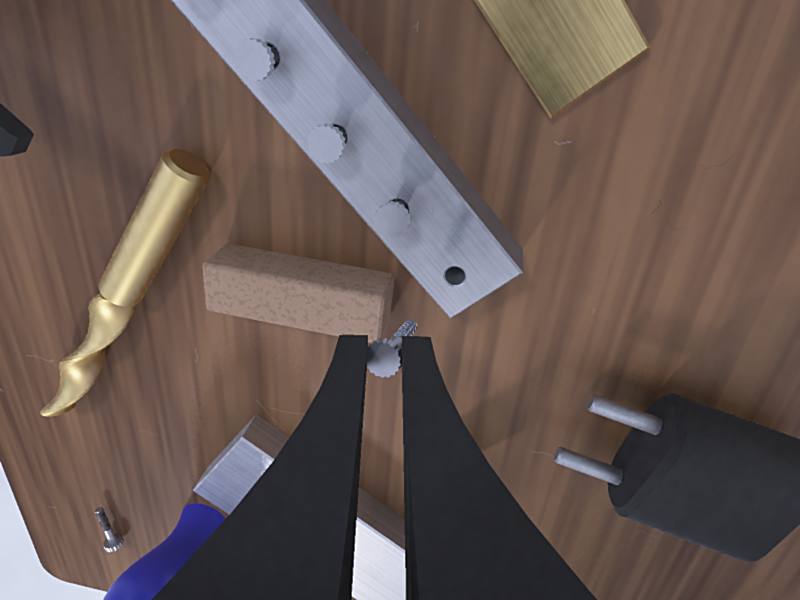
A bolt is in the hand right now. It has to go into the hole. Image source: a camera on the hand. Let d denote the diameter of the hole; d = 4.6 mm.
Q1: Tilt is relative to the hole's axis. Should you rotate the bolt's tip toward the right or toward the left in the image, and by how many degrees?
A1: Toward the left, 9°

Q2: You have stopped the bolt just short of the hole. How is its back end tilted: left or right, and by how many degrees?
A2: Left, 9°

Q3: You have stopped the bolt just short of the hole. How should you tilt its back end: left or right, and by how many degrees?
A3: Right, 9°

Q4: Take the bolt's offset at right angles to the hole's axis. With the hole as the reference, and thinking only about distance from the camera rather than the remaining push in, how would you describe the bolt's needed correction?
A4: Closer to the camera

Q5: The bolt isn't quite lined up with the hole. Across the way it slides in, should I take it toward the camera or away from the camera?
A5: toward

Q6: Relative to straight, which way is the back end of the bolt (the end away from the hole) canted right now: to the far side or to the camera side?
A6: Camera side

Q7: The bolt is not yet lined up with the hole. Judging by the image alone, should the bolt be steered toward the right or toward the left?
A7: Toward the right

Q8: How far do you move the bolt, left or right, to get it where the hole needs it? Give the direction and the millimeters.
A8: 6.3 mm right

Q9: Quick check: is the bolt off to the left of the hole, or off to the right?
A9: It's off to the left.
